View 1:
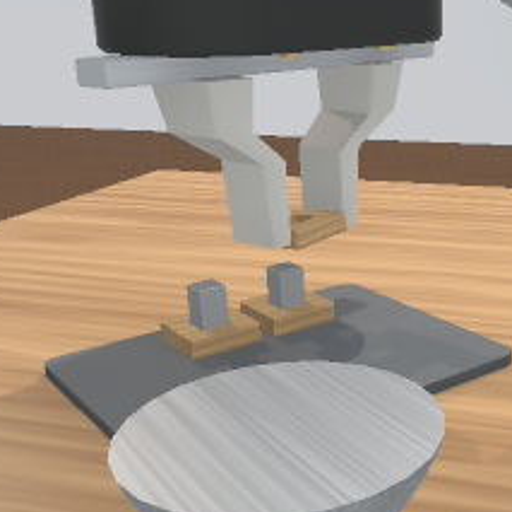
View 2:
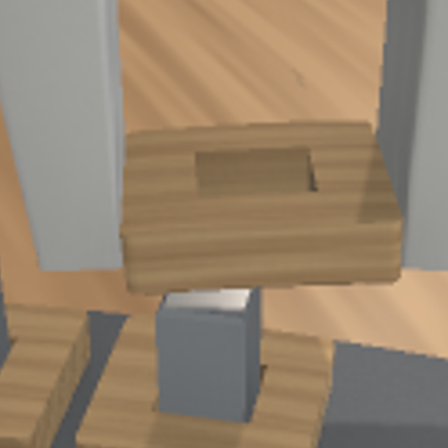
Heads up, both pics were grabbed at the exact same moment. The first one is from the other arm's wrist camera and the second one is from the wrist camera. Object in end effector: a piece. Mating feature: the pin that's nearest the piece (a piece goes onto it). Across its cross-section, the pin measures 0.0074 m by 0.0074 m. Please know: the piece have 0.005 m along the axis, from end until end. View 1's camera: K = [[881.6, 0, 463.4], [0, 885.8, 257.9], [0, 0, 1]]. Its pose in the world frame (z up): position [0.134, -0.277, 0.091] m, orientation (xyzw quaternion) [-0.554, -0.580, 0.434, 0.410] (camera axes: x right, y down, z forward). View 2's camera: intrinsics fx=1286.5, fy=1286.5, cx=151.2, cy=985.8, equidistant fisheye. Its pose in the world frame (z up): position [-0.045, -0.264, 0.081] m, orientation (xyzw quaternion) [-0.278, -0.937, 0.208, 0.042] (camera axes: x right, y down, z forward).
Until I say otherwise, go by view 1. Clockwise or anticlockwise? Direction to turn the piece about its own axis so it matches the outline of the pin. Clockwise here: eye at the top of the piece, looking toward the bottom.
Clockwise
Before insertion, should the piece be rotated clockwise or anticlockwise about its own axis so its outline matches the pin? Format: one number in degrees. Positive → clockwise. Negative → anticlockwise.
13
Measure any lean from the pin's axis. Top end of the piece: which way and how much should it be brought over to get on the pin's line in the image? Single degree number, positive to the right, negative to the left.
6°
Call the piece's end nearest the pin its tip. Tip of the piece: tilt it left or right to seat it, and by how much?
Left by 6°
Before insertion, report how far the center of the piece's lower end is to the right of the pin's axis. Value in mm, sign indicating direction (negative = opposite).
4
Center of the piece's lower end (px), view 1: [299, 237]
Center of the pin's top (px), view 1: [284, 266]
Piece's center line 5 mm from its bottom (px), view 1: [296, 219]
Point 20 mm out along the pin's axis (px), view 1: [279, 194]
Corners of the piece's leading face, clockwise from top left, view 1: [248, 245], [299, 225], [348, 229], [298, 250]
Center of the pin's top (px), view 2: [209, 291]
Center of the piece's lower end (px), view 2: [257, 229]
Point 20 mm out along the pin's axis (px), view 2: [207, 75]
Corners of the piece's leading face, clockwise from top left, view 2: [132, 186], [370, 175], [402, 285], [126, 298]
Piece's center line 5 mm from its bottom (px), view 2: [254, 172]
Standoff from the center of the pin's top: 8 mm
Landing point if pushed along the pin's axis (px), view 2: [255, 309]
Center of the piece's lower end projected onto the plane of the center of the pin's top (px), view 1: [300, 264]
